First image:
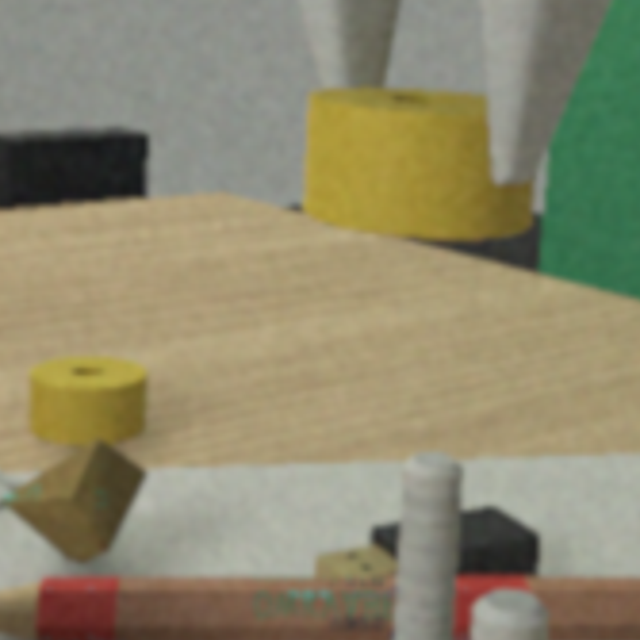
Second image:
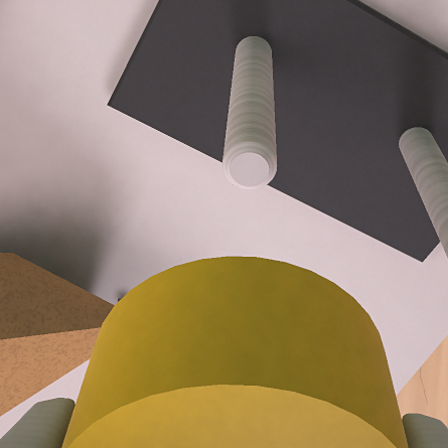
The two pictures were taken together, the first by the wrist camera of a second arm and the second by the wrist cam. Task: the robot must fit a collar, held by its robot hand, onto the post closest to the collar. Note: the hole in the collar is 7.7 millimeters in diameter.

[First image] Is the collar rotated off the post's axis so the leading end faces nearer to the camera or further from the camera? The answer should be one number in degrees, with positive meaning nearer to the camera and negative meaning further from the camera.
0
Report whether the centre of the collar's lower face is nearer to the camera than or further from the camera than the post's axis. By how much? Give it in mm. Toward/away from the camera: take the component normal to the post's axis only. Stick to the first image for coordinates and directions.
3 mm nearer
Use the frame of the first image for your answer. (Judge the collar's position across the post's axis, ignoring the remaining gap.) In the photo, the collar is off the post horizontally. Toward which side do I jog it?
The right side
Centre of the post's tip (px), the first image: [434, 459]
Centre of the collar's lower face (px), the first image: [417, 216]
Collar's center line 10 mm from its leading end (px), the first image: [423, 130]
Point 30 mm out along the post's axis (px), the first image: [449, 214]
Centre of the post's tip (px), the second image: [249, 169]
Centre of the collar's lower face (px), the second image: [239, 372]
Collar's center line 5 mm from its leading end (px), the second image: [237, 418]
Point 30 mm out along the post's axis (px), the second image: [243, 335]
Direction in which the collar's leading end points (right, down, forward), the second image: [0.01, -0.45, 0.89]
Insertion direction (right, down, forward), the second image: [0.02, -0.45, 0.89]
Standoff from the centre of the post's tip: 30 mm
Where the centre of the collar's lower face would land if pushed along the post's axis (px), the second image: [246, 198]
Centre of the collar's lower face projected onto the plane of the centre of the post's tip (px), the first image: [403, 464]
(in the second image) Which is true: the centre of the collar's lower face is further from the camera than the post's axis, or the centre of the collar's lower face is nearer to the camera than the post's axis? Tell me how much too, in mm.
4 mm further
